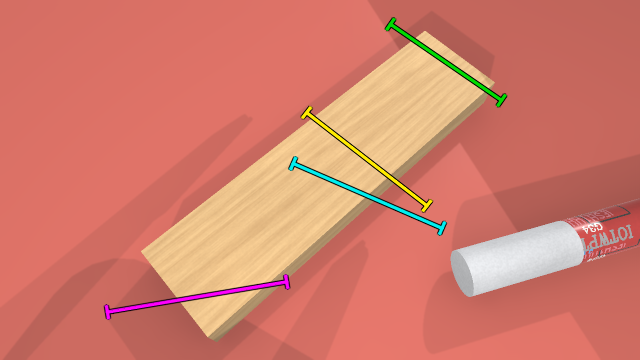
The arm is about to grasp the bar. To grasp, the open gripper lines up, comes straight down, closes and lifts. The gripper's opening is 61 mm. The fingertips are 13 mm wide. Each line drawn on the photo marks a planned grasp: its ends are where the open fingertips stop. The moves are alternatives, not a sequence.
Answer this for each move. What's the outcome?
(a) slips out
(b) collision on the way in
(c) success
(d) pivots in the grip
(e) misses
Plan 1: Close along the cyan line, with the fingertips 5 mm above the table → b
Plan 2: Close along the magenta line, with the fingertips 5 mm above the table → b
